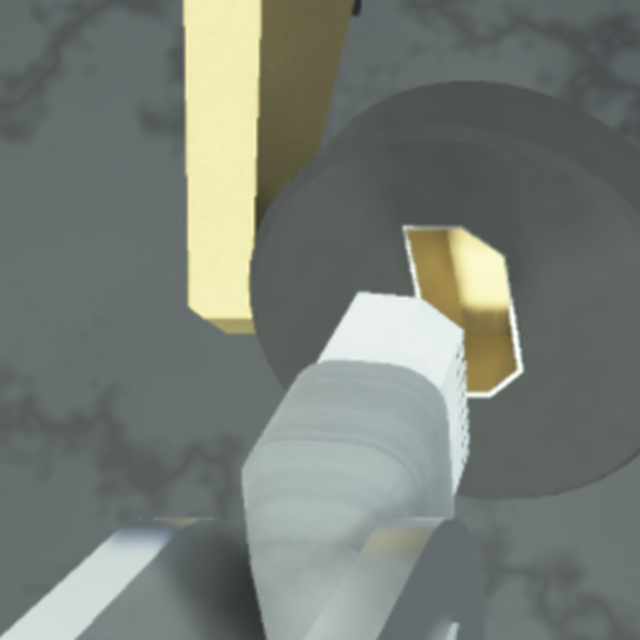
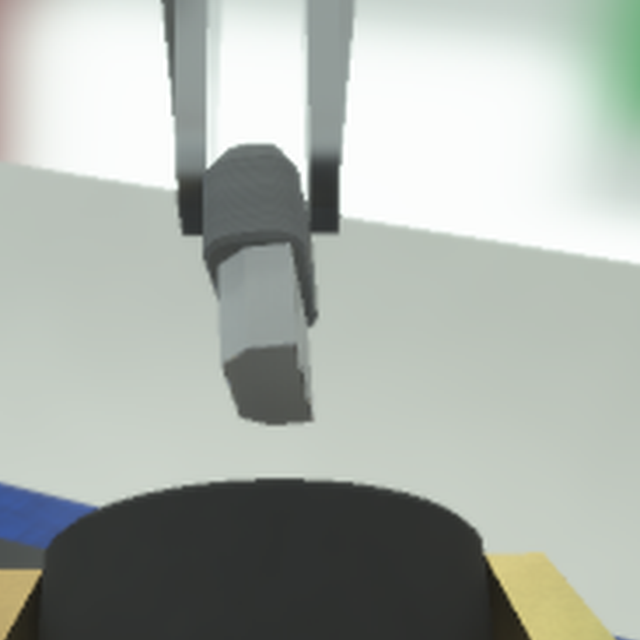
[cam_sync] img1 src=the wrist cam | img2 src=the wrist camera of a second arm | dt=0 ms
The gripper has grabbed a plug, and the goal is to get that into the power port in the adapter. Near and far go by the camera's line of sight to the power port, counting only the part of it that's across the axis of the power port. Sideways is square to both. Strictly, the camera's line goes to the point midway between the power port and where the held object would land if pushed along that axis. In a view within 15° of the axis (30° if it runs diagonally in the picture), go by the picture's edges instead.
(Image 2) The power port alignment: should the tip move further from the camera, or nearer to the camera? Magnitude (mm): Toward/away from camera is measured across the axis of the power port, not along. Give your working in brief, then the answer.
Image 2: tip at (268, 390), power port at (269, 544)
Image 1: tip at (418, 387), power port at (467, 315)
Let g be the gap along the axis, d the offset away from image 2's camera, and s the offset to the right in image 2
s ≈ 0.4 mm
In image 2 it looks 19.0 mm out along the axis: 0.95 g - 0.3 d = 19.0
In image 1 it looks 8.9 mm out along the axis: 0.53 g + 0.74 d + 0.41 s = 8.9
Solving: g = 19.4 mm, d = -2.1 mm
Answer: 2.1 mm further
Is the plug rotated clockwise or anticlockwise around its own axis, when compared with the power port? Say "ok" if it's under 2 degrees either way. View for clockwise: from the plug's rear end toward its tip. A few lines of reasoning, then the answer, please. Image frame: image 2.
Across its tip, its midline runs from (230, 393) to (306, 386)
Matched to the power port, that would run from (230, 391) to (306, 388)
So it's rolled about 6° clockwise
Answer: clockwise
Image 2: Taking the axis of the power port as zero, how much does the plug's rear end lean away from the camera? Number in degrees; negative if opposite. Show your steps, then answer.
Tip at (268, 390)
30 mm back along its center line: (259, 195)
If it were straight, that would be at (263, 192)
The difference has a component of 2.9 px further from the camera
At about 4.34 px/mm, that's 2.9 / 4.34 = 0.7 mm
Its rear end leans asin(0.7 / 30) = 1° that way, so its tip points nearer to the camera
Answer: 1
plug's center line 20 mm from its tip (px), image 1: (364, 513)
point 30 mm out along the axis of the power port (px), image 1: (396, 465)
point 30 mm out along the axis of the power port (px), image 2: (263, 322)
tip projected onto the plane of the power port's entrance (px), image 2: (272, 538)
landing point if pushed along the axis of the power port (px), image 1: (461, 300)
